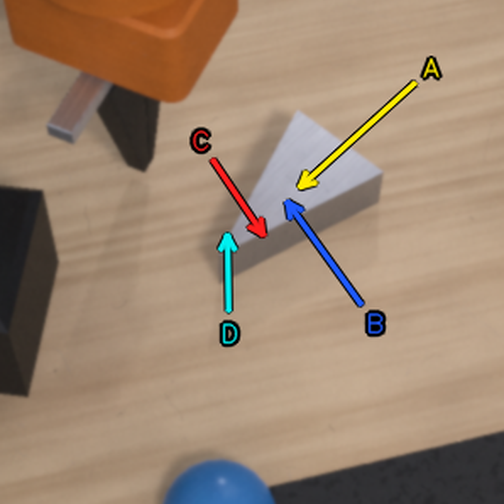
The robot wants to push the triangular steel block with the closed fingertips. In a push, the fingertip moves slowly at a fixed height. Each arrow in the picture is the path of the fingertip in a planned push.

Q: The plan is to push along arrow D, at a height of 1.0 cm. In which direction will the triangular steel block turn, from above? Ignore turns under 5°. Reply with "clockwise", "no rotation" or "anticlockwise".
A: clockwise
